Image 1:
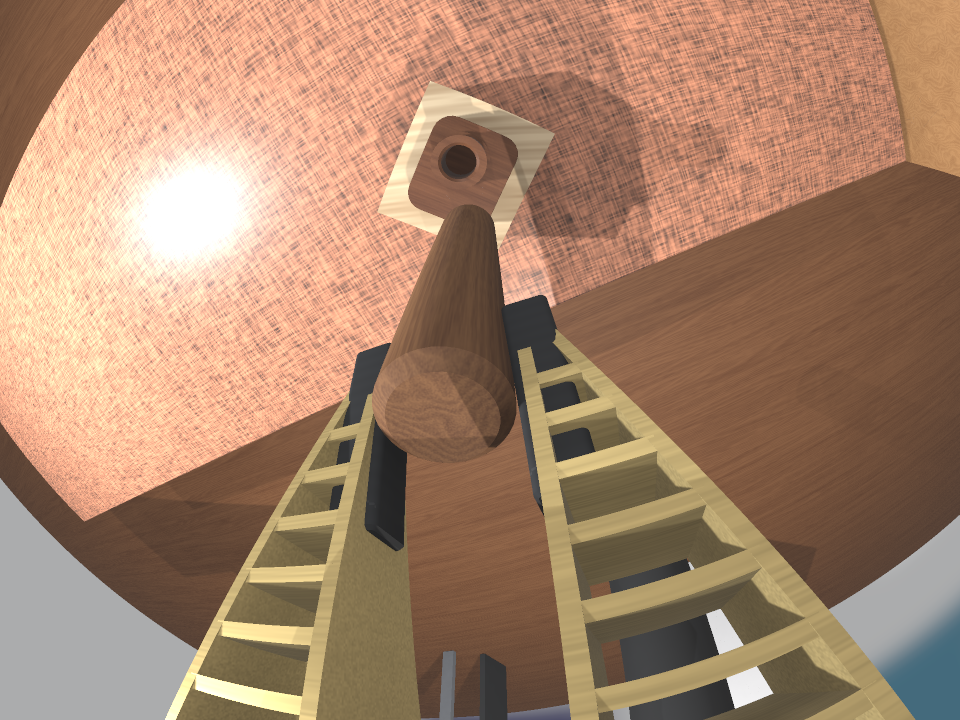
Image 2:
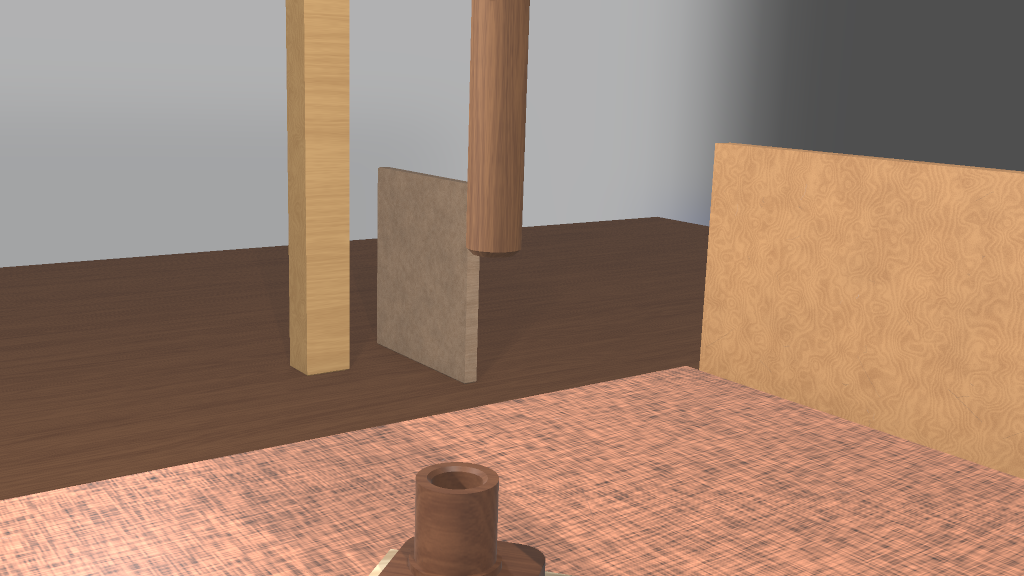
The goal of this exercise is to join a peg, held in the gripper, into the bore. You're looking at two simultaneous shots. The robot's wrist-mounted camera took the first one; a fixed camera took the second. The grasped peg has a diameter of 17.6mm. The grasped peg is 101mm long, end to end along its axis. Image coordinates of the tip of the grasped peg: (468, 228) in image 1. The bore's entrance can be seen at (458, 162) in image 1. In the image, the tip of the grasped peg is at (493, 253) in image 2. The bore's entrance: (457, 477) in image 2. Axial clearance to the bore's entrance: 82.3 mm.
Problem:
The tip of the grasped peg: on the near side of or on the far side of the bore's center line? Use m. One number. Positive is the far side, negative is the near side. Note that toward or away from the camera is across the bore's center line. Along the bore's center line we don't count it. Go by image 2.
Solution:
-0.0169

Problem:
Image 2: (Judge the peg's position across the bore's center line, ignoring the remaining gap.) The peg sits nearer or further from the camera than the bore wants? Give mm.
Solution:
Nearer, 16.9 mm.

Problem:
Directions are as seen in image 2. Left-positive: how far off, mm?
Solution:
-10.1 mm

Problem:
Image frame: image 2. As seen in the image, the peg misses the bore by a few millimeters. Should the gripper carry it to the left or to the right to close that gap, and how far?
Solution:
To the left, 10.1 mm

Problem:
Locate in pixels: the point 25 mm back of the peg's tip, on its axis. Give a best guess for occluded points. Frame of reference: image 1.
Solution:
(465, 247)

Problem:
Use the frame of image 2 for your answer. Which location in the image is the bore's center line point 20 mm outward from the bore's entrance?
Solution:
(458, 422)

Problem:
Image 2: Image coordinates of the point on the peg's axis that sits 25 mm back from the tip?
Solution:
(495, 174)

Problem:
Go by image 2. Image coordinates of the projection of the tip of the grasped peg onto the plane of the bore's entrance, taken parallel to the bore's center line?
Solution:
(486, 497)

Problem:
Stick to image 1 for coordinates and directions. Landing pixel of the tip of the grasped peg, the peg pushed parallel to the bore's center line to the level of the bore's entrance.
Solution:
(473, 195)
